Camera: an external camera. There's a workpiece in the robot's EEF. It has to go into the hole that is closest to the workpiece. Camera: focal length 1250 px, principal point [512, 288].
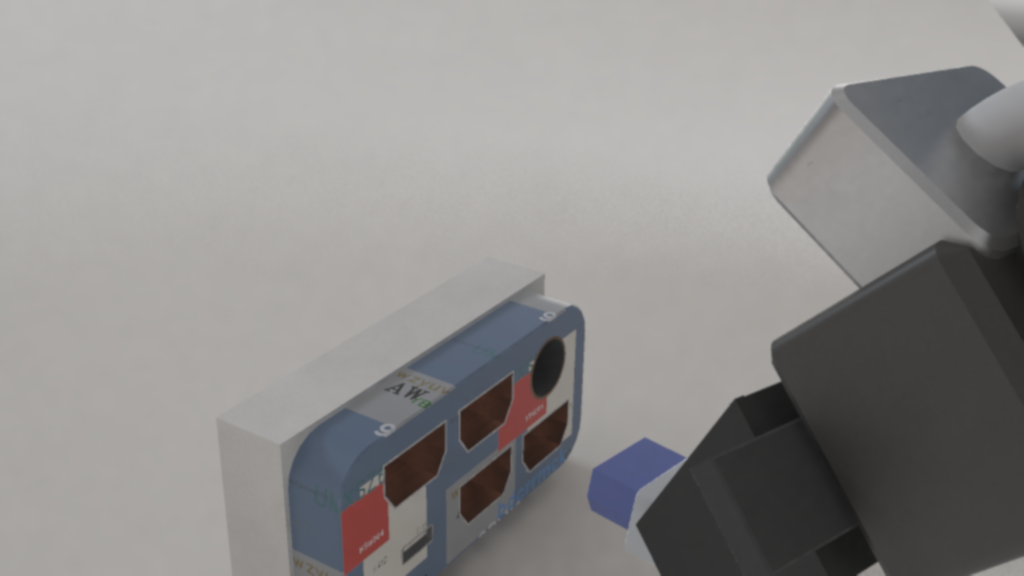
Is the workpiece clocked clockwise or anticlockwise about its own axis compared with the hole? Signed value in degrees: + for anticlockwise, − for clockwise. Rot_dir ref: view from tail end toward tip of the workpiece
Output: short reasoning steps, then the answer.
Across its tip, its midline runs from [608, 498] to [619, 451]
Matched to the hole, that would run from [610, 496] to [617, 453]
So it's rolled about 7° clockwise
Answer: -7
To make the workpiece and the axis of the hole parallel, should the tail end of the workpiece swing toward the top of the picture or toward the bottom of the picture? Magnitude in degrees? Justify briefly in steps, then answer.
Tip at [613, 475]
10 mm back along its center line: [648, 492]
If it were straight, that would be at [649, 488]
The difference has a component of 4.5 px toward the bottom of the picture
At about 4.15 px/mm, that's 4.5 / 4.15 = 1.1 mm
Its tail end leans asin(1.1 / 10) = 6° that way, so its tip points toward the top of the picture
Answer: Up, 6 degrees
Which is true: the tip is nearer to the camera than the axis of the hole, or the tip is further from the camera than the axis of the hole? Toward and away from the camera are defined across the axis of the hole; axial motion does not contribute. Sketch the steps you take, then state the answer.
Tip at [613, 475], hole at [486, 414]
Gap along the axis ≈ 42.5 mm
Pushed straight in, it lands at [473, 422]
Its miss has a component of 9.8 px nearer to the camera
Scale that way ≈ 1.83 px/mm
Offset = 9.8 / 1.83 = 5.4 mm
Answer: Nearer
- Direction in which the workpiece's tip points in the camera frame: [-0.79, -0.35, 0.51]
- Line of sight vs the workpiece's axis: 67 degrees
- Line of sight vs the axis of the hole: 61 degrees
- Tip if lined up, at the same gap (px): [625, 465]
